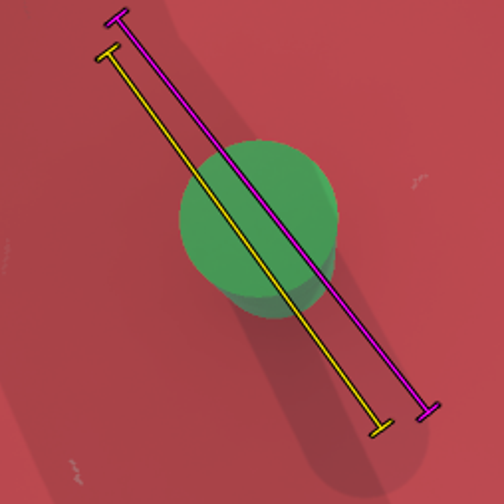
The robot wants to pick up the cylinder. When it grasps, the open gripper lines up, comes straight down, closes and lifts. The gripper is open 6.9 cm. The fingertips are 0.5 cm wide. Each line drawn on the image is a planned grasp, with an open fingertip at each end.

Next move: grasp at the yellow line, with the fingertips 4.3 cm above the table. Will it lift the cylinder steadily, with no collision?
Yes.
